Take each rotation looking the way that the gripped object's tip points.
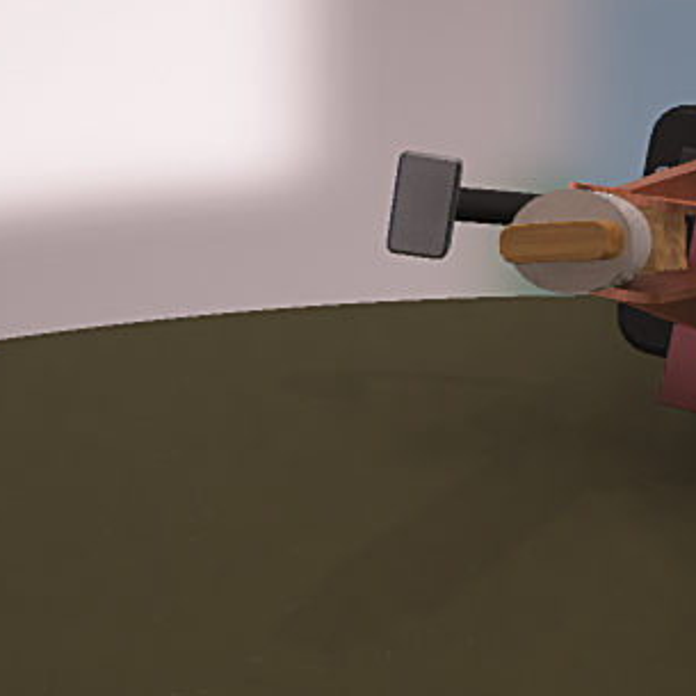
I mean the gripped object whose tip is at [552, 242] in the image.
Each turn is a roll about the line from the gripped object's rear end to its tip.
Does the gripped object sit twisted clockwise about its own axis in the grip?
Yes
